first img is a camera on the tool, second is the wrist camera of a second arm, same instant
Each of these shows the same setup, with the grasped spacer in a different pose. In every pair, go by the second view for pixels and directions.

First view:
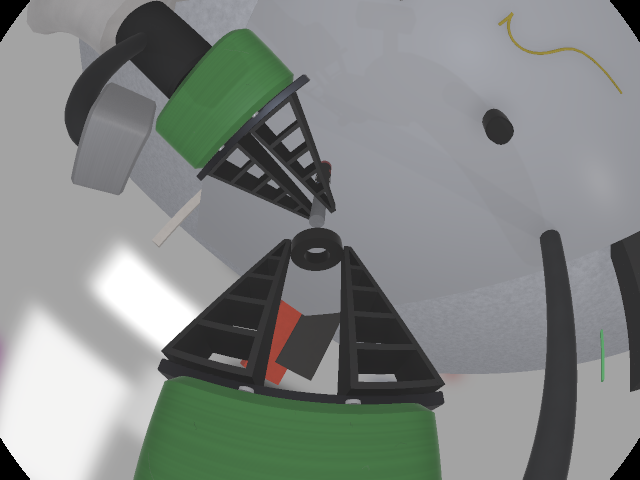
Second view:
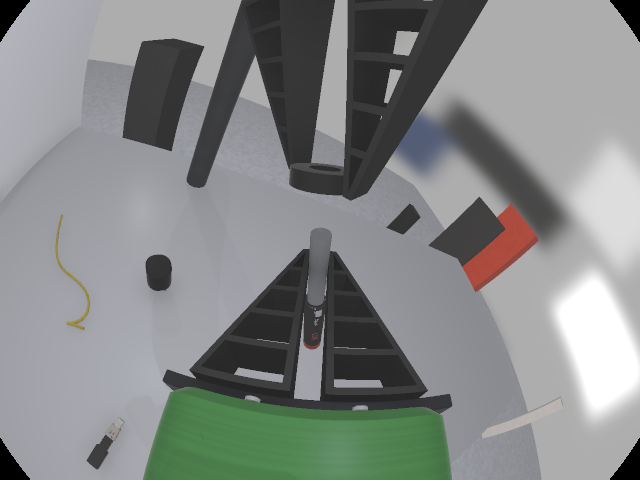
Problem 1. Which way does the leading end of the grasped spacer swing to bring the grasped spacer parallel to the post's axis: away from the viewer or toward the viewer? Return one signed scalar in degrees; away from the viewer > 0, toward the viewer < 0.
13

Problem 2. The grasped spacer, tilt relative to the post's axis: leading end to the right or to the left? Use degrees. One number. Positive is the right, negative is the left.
-2

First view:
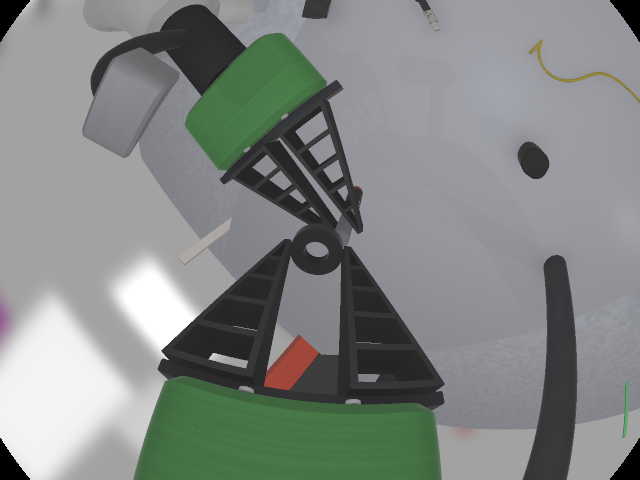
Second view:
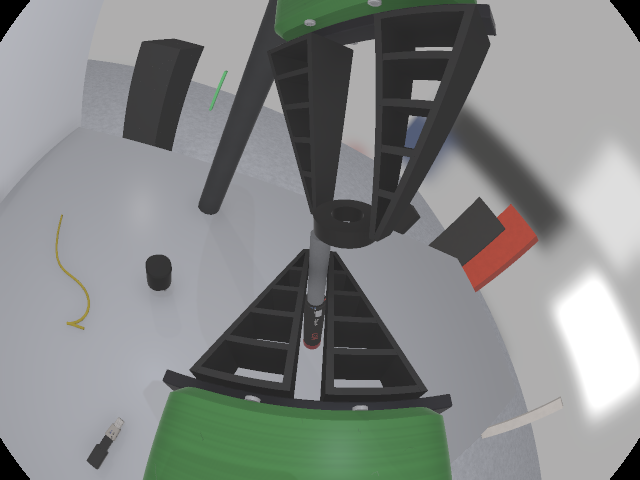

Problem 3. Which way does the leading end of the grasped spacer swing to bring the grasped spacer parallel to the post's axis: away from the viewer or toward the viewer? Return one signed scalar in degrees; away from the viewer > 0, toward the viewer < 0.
4

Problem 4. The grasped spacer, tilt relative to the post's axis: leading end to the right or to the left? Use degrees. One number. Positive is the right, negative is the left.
5

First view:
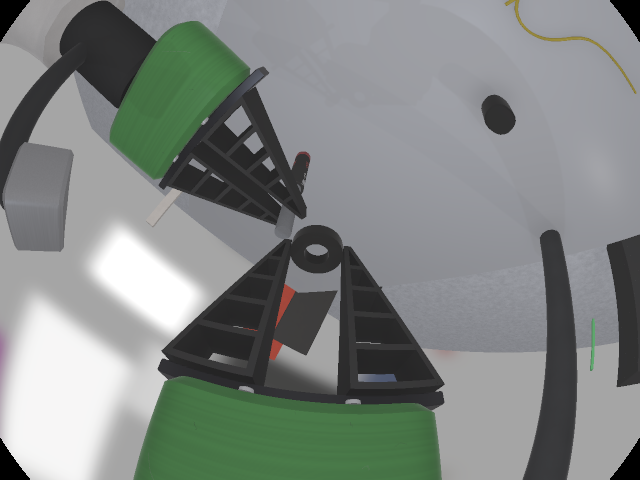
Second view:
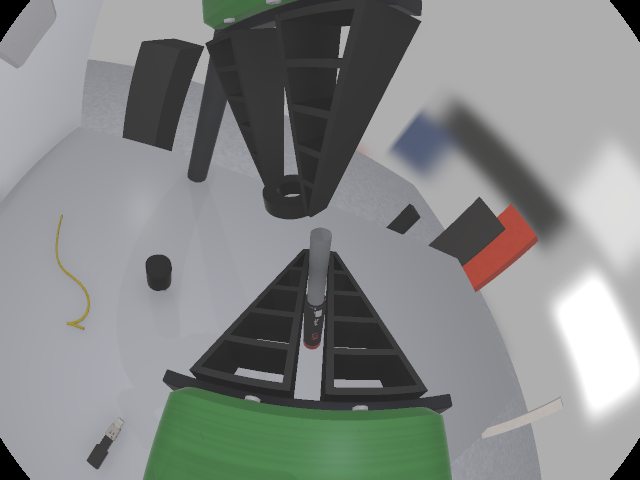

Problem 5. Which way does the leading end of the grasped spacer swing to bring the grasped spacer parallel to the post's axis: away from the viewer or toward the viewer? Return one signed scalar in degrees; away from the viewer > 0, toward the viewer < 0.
-6

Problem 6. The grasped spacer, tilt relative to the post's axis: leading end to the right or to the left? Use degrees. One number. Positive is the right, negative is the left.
4

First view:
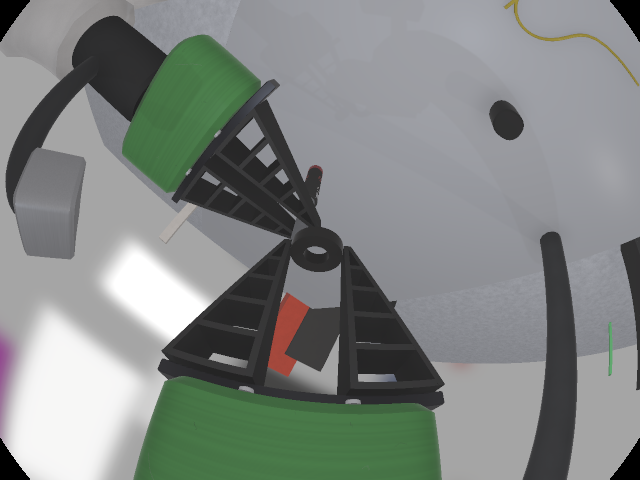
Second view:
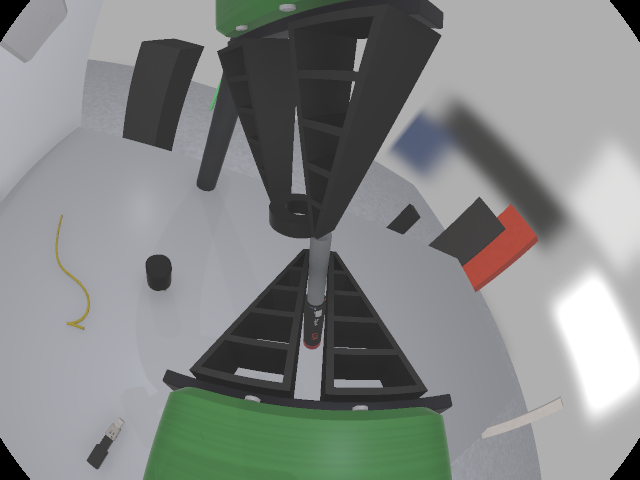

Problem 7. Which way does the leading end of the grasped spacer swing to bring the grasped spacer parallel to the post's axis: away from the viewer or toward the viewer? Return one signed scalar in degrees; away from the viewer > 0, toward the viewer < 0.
2

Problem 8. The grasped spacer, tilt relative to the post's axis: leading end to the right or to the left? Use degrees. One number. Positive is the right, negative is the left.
-4

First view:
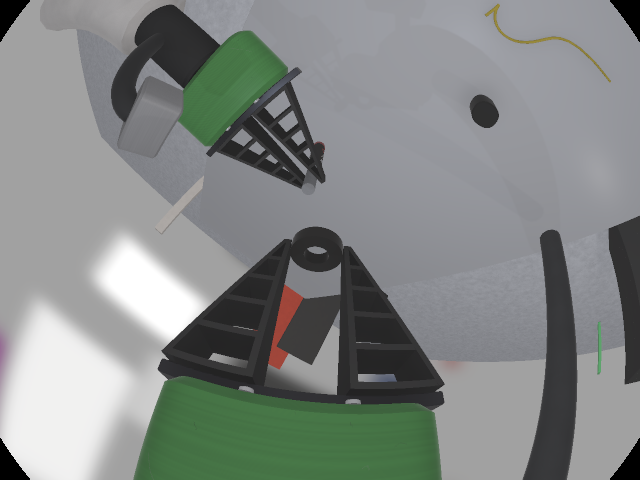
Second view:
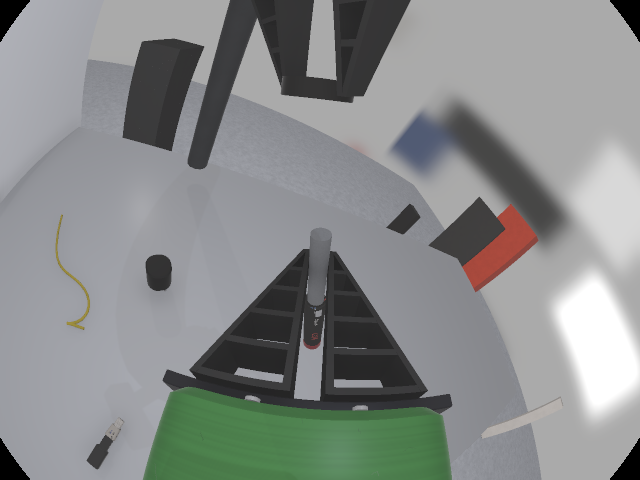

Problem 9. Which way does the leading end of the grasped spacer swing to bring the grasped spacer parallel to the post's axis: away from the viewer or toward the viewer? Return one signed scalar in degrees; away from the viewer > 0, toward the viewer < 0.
3

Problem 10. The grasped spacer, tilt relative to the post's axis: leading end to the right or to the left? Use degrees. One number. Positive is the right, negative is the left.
-4
